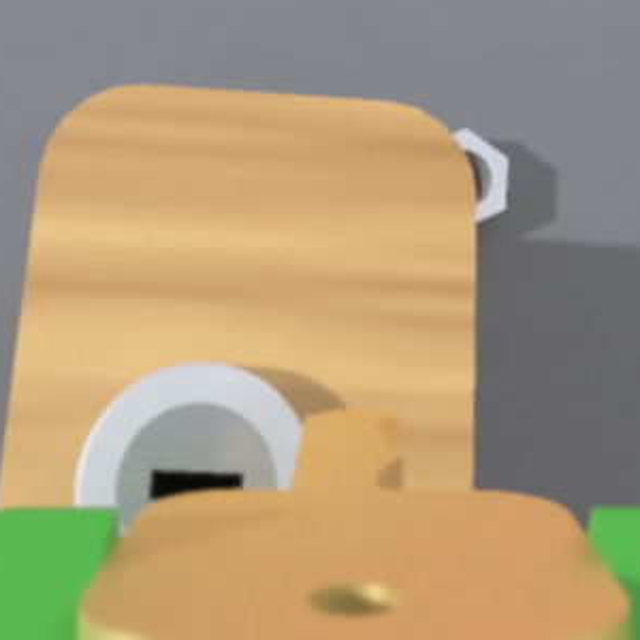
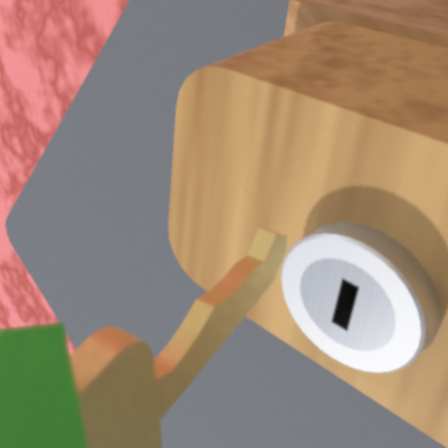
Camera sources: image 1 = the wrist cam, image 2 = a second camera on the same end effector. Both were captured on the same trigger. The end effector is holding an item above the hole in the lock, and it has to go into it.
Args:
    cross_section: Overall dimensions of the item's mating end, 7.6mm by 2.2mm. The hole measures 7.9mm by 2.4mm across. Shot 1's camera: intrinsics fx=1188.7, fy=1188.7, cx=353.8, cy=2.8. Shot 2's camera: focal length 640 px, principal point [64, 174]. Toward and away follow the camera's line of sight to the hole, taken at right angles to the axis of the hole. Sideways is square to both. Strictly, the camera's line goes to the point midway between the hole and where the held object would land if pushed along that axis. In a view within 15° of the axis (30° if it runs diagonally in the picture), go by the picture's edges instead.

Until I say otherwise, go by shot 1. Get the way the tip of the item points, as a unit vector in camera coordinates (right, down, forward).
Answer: [0.00, 0.15, 0.99]
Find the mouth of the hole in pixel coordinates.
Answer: [196, 486]
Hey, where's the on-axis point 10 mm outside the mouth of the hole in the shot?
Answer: [194, 496]
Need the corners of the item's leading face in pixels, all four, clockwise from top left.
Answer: [340, 409], [368, 409], [368, 437], [339, 437]
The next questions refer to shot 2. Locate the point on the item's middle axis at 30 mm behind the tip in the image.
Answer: [132, 409]
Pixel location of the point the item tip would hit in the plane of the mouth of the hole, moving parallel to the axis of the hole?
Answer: [322, 211]
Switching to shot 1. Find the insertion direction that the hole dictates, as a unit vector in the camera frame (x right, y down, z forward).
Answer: [-0.11, 0.31, 0.94]
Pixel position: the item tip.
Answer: [354, 423]
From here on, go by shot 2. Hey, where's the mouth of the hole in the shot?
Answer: [345, 305]
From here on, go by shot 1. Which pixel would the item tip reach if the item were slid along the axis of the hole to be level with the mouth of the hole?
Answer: [342, 420]
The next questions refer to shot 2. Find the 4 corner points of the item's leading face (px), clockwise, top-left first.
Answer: [270, 230], [287, 235], [286, 250], [269, 244]
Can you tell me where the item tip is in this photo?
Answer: [278, 240]
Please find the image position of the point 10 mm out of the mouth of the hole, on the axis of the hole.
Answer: [301, 340]
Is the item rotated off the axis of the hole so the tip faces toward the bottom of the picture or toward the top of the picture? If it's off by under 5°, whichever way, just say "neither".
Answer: Up
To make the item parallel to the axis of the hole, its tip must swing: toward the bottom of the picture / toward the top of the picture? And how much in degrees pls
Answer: Down, 11°
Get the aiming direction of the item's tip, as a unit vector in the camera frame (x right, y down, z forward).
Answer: [0.66, -0.48, 0.58]
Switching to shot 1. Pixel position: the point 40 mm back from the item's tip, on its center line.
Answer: [354, 589]
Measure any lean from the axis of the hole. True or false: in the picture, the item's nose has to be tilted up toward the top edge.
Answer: False
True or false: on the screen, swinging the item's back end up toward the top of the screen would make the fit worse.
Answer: False
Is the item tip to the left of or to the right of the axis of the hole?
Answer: Right
